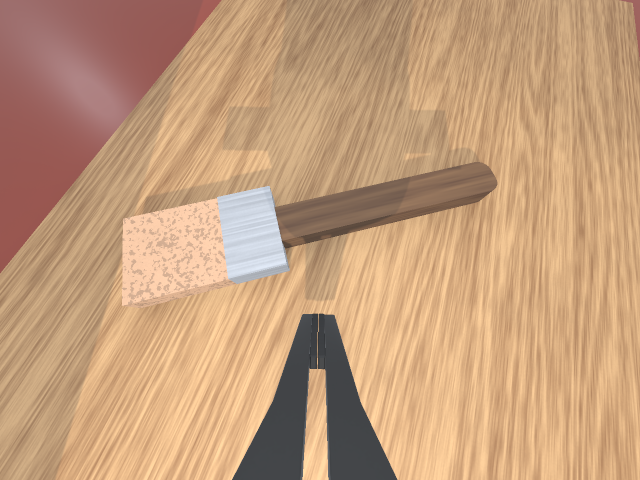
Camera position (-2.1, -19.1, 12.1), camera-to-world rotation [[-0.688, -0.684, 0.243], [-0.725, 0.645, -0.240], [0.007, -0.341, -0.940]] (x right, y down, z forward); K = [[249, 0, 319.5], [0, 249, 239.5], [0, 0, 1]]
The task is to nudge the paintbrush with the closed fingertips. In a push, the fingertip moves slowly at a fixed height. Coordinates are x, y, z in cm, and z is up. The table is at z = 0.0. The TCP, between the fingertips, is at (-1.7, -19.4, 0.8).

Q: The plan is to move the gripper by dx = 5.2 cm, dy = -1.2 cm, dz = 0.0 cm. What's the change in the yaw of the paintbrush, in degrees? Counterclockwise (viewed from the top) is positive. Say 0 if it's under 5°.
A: -16

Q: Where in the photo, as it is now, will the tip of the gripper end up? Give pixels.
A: (264, 221)

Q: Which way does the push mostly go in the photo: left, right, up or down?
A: up

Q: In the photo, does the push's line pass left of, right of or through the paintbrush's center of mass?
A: Left of it
